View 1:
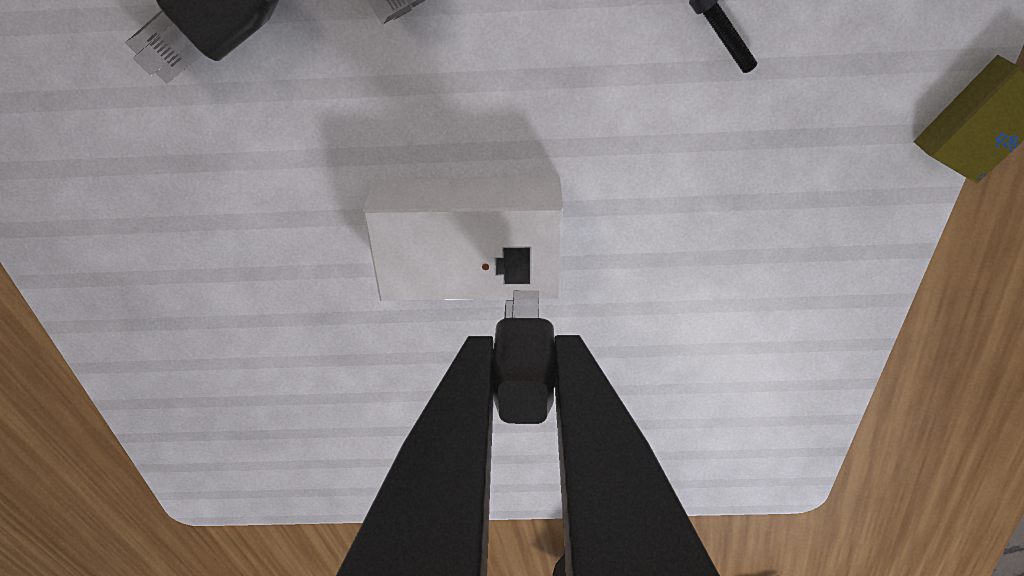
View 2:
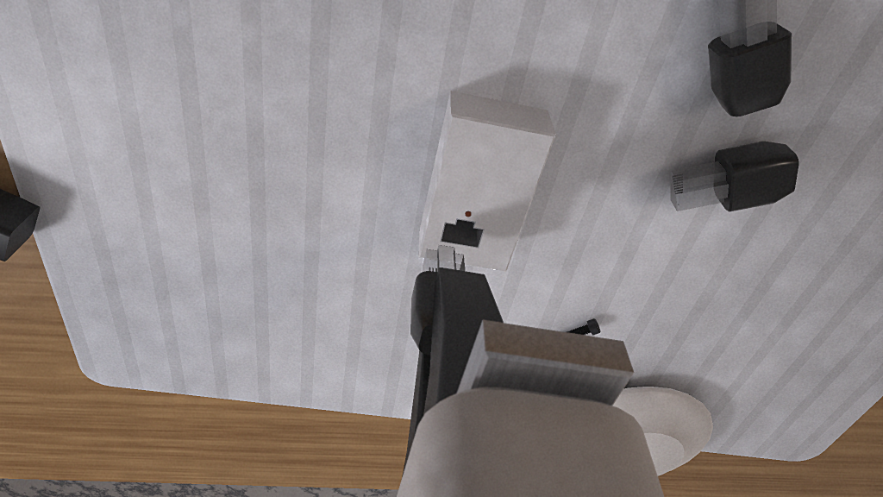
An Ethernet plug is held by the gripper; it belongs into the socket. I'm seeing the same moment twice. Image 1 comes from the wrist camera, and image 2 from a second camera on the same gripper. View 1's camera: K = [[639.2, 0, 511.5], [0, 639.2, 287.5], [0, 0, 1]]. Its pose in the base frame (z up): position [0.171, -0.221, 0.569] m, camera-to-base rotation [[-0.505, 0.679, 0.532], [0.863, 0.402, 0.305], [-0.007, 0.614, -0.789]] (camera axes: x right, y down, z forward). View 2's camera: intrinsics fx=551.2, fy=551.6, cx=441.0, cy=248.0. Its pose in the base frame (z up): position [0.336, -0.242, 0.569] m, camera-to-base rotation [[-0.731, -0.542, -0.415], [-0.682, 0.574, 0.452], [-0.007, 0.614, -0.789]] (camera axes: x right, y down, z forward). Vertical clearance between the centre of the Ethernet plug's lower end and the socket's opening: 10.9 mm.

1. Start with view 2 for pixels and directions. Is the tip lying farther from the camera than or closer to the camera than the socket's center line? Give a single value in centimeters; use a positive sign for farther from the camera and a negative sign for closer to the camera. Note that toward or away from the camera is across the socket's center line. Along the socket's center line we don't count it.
0.1
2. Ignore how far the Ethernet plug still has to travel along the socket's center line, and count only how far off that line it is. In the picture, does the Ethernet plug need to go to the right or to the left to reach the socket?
It needs to go to the right.
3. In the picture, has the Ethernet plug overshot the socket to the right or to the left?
It has overshot to the left.
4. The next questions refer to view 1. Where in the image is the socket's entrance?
(516, 266)
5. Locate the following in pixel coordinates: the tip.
(526, 307)
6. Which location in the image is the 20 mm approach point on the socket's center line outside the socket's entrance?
(516, 312)
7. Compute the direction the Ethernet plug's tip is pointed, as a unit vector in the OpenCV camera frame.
[0.04, -0.59, 0.80]
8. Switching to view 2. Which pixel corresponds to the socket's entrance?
(462, 235)
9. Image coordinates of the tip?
(443, 259)
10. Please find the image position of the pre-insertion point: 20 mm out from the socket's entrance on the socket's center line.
(463, 276)
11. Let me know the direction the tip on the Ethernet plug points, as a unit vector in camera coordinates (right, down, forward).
[-0.03, -0.59, 0.81]
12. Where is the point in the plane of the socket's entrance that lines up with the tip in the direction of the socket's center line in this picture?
(443, 238)
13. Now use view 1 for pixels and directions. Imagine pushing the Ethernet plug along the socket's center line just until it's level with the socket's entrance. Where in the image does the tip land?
(526, 282)
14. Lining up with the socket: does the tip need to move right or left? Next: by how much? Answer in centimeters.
left, 0.2 cm
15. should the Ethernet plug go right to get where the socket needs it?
no
